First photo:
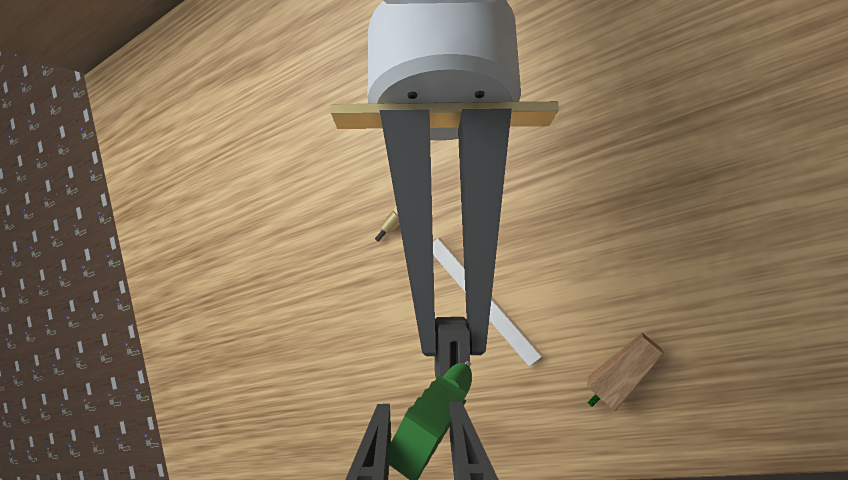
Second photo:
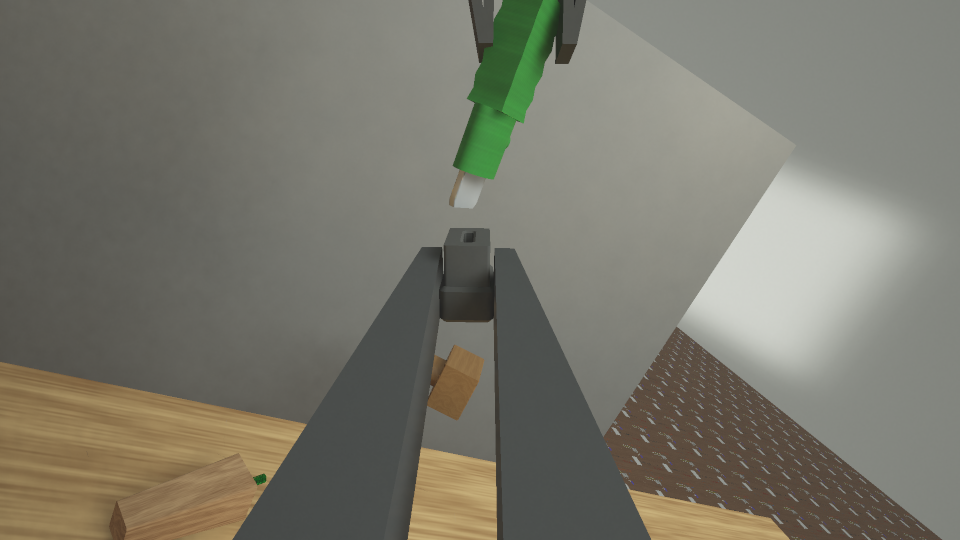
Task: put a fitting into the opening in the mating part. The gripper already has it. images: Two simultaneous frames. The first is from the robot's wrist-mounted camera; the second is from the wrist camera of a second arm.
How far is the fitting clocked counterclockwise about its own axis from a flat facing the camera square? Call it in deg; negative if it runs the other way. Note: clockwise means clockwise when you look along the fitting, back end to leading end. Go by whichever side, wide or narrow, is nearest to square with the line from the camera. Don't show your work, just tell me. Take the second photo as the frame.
-28
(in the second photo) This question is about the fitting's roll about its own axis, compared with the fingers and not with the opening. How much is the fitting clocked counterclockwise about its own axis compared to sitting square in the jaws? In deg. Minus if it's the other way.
-28
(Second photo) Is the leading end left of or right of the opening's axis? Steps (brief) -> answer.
Leading end at [461, 206], opening at [468, 236]
Gap along the axis ≈ 8.8 mm
Pushed straight in, it lands at [461, 233]
Its miss has a component of 7.3 px left
Scale that way ≈ 3.09 px/mm
Offset = 7.3 / 3.09 = 2.4 mm
Answer: left
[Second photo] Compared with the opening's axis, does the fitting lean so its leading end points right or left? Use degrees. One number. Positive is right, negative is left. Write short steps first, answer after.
Leading end at [461, 206]
50 mm back along its center line: [520, 46]
If it were straight, that would be at [461, 34]
The difference has a component of 58.5 px right
At about 3.43 px/mm, that's 58.5 / 3.43 = 17.1 mm
Its back end leans asin(17.1 / 50) = 20° that way, so its leading end points left
Answer: -20
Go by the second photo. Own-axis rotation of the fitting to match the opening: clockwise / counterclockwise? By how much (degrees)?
28 degrees counterclockwise
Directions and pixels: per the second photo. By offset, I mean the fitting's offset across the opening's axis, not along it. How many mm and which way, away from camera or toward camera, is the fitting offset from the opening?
4.3 mm away from the camera.
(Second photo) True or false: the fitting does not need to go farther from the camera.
True
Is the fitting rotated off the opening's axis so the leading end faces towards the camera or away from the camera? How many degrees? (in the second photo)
1 degree away
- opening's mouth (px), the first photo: [454, 359]
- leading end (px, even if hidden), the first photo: [462, 375]
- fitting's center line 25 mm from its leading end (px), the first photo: [446, 397]
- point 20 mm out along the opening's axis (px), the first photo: [459, 374]
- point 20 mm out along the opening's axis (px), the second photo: [469, 172]
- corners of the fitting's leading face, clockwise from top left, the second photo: [448, 204], [468, 206], [473, 208], [453, 207]
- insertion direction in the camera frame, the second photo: [-0.01, 0.96, 0.29]
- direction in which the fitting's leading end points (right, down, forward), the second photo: [-0.35, 0.89, 0.28]
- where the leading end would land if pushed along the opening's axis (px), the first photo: [460, 368]
